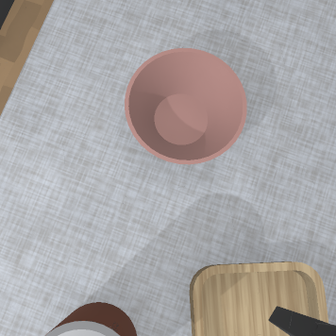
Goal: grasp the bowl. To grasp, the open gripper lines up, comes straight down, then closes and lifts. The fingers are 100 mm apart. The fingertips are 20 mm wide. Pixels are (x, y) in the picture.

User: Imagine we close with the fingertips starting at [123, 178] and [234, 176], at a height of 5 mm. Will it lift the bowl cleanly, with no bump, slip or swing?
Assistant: No
